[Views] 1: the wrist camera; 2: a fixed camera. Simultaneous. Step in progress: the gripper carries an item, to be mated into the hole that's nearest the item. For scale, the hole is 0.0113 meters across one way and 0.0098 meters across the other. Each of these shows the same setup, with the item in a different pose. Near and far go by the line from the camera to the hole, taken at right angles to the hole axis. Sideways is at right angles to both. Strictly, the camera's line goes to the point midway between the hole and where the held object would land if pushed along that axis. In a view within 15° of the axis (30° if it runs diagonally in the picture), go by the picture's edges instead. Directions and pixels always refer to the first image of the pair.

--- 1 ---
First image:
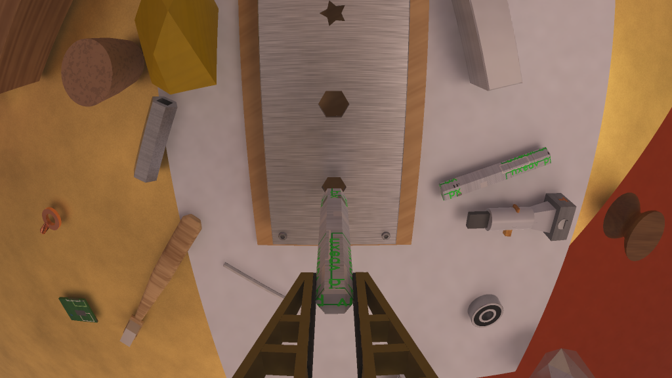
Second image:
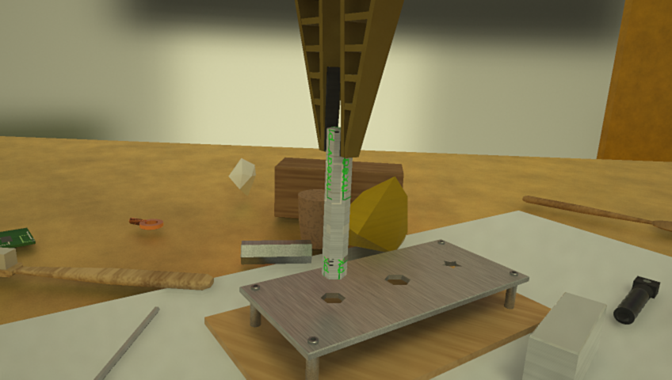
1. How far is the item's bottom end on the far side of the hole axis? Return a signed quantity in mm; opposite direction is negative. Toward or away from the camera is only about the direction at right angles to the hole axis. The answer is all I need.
0
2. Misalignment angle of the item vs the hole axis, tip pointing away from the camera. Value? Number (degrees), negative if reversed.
0
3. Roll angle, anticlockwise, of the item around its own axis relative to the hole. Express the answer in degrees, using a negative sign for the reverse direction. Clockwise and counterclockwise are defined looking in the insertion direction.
0
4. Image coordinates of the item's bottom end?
(334, 198)
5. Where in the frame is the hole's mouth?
(334, 187)
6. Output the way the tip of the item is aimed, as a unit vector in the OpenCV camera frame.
[-0.01, -0.42, 0.91]

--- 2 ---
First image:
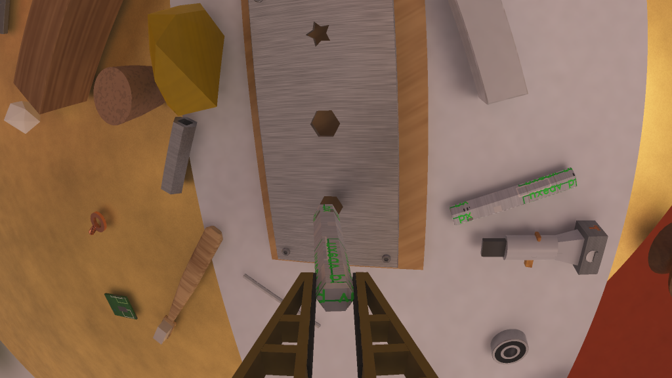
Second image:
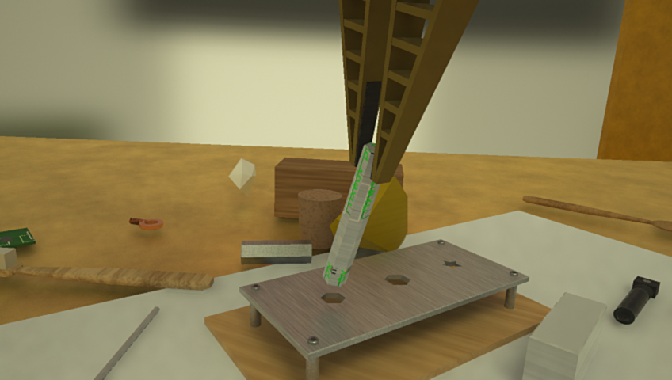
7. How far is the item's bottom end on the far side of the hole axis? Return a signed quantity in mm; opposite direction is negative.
0
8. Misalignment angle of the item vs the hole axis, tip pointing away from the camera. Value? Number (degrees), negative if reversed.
13
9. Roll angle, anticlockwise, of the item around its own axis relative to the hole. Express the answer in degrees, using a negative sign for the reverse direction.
-4
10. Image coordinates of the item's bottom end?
(325, 214)
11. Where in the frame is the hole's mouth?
(330, 206)
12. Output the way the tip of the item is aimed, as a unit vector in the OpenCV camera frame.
[-0.07, -0.29, 0.96]

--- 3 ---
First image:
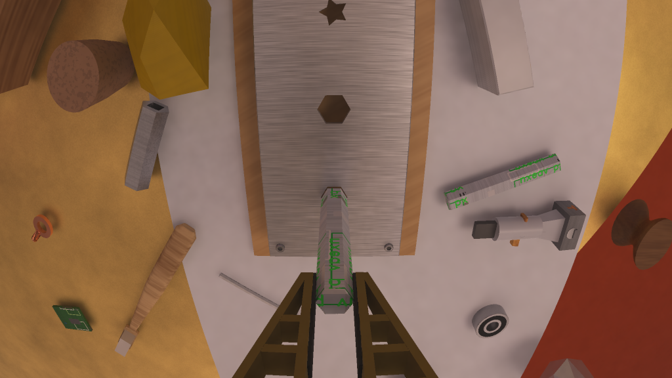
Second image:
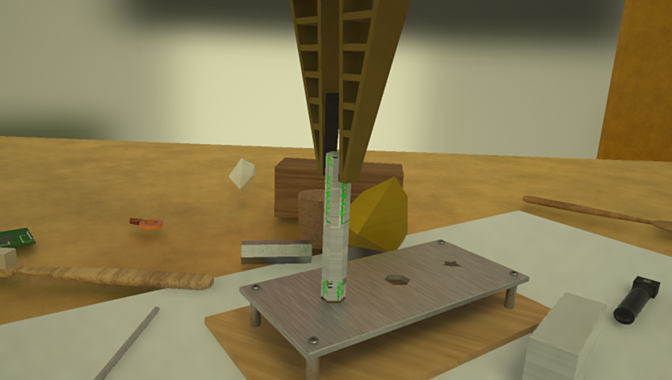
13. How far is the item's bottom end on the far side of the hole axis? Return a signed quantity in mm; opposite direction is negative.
0
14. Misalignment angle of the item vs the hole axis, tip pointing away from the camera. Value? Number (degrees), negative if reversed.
0
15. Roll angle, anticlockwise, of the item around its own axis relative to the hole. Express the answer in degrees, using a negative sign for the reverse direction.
0
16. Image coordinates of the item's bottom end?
(334, 198)
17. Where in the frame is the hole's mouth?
(334, 197)
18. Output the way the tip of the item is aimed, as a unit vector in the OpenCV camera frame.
[-0.01, -0.42, 0.91]

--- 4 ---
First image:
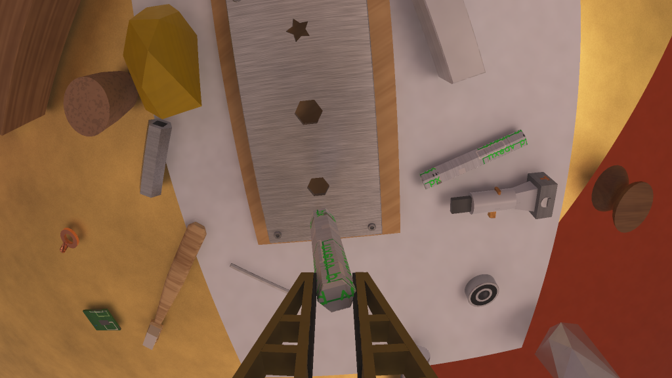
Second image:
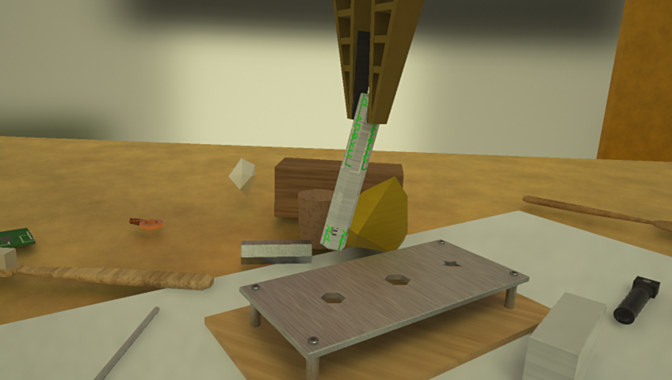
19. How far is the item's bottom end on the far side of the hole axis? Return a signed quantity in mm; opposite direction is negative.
3
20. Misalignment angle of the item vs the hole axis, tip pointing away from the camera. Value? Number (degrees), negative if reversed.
12
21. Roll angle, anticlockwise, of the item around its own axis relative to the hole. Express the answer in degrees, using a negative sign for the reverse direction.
8
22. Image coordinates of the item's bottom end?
(321, 219)
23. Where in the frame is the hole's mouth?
(318, 186)
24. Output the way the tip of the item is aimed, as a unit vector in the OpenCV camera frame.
[-0.10, -0.25, 0.96]

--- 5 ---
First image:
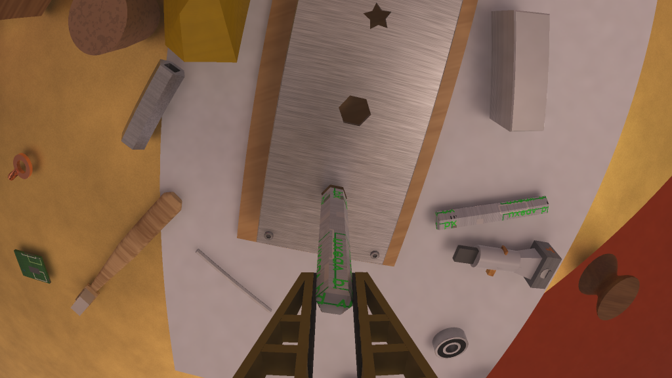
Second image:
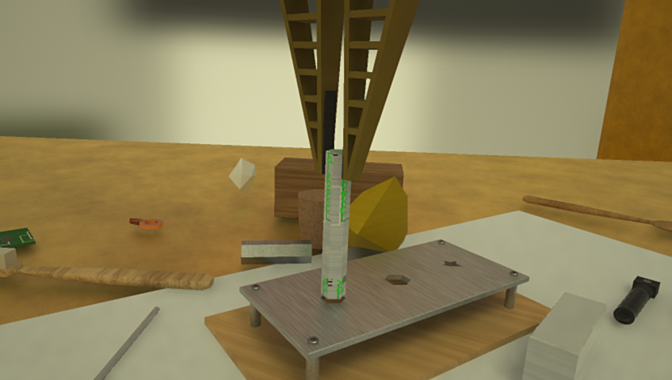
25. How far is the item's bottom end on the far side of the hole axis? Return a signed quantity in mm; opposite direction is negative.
0
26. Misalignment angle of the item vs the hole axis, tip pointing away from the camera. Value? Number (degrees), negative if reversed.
0
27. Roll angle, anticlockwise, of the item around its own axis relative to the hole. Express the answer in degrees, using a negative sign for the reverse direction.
0
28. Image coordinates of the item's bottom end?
(334, 198)
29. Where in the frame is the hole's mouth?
(334, 196)
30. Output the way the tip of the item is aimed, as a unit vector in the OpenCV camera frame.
[-0.01, -0.42, 0.91]

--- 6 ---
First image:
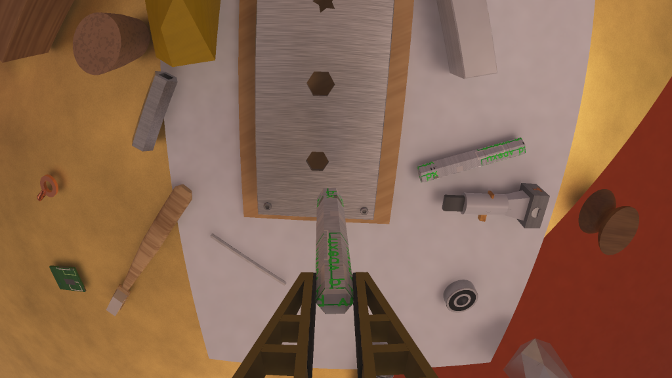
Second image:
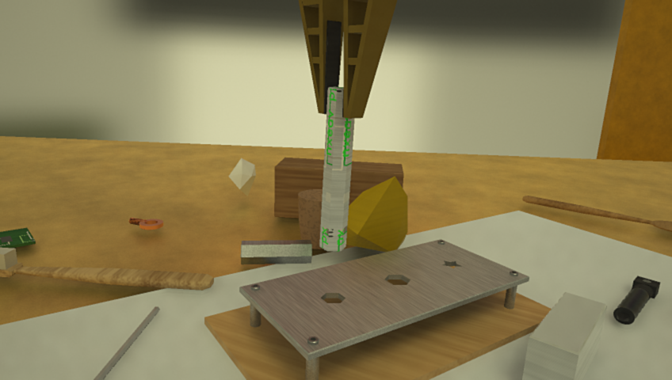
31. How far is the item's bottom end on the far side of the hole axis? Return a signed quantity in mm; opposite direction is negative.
6
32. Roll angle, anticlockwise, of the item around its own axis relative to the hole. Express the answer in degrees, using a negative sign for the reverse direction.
3
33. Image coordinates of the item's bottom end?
(329, 198)
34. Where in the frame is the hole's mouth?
(317, 161)
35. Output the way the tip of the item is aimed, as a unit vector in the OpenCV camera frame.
[-0.04, -0.42, 0.91]
